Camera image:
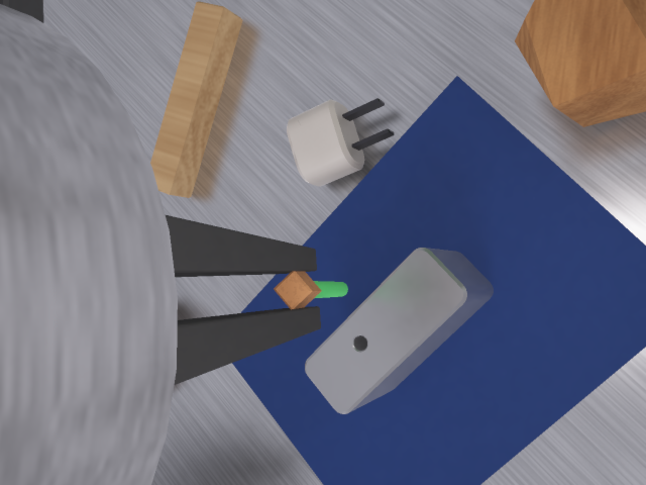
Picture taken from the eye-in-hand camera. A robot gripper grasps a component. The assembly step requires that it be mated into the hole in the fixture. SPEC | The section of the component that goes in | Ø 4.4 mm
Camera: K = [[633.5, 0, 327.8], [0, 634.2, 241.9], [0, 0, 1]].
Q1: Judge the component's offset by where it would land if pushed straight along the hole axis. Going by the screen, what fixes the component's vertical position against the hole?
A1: Bring it lower
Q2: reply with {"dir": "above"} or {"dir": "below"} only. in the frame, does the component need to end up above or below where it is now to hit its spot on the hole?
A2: {"dir": "below"}
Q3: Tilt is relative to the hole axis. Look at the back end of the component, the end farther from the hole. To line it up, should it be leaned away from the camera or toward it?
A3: Away
